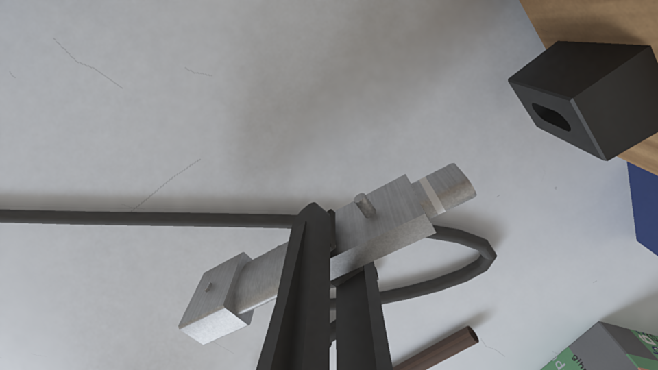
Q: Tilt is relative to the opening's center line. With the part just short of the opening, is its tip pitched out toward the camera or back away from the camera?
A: Back away from the camera
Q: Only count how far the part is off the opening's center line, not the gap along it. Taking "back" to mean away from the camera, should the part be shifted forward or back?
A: back
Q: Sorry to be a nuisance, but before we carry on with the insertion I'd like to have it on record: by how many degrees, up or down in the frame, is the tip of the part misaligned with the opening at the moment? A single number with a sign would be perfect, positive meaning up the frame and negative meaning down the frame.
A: -8°
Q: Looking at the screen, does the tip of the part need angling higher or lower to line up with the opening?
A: Higher
